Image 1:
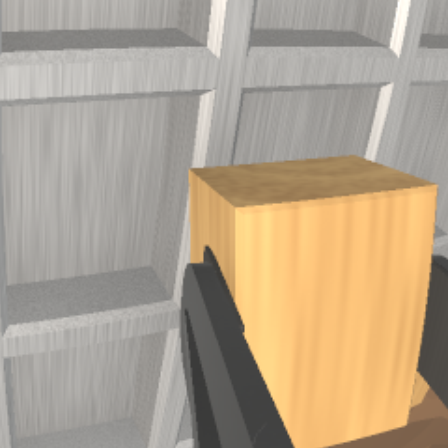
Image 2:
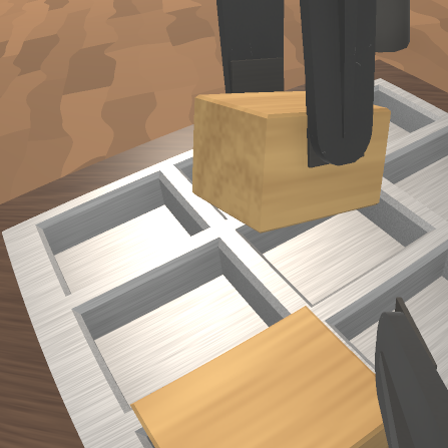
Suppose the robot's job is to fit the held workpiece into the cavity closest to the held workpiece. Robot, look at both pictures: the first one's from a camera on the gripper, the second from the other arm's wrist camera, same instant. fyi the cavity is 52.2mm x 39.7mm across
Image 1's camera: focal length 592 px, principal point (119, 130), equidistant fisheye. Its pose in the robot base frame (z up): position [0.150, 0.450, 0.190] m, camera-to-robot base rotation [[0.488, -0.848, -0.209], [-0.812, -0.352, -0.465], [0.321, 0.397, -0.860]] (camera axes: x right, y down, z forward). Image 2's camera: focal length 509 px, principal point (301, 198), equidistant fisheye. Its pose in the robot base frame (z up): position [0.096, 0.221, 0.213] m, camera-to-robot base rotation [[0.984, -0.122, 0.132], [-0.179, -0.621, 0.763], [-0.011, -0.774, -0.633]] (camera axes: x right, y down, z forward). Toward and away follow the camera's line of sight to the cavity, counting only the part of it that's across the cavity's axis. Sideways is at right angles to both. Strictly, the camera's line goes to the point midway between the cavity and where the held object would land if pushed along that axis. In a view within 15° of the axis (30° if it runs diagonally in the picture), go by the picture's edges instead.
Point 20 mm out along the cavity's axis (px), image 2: (338, 183)
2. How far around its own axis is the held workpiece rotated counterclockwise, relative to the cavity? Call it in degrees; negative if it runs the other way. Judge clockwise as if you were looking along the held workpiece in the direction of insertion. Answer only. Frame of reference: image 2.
3
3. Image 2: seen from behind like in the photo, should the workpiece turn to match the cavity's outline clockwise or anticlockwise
clockwise
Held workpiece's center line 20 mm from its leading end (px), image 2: (291, 142)
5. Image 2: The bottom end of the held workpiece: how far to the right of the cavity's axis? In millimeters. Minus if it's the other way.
-17.1
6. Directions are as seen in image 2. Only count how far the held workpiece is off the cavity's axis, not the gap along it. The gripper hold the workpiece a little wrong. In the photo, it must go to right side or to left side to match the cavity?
Right side
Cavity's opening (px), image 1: (302, 195)
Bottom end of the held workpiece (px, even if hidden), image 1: (272, 271)
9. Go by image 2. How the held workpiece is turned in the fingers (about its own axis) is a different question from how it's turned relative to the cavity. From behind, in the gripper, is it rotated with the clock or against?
against
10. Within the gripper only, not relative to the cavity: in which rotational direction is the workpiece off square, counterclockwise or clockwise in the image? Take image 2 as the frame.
Counterclockwise
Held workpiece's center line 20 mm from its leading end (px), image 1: (308, 306)
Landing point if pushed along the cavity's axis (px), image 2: (287, 224)
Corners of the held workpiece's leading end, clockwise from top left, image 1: (192, 171), (348, 158), (337, 352), (194, 376)
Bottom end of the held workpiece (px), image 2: (286, 200)
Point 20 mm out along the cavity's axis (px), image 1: (352, 240)
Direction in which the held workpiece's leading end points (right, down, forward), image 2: [-0.08, 0.94, 0.32]
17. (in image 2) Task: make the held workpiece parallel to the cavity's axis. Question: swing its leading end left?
No
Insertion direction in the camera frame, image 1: [-0.32, -0.40, 0.86]
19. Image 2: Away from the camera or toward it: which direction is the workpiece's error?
Away from the camera.
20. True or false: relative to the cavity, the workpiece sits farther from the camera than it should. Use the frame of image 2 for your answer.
True
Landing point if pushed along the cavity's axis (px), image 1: (249, 245)
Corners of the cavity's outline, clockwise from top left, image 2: (242, 230), (354, 175), (428, 228), (312, 300)
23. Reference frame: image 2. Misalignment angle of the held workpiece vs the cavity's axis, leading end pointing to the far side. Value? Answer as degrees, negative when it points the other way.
-20
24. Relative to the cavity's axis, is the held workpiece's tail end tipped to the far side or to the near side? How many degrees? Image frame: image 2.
Far side, 20°
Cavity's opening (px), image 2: (336, 229)
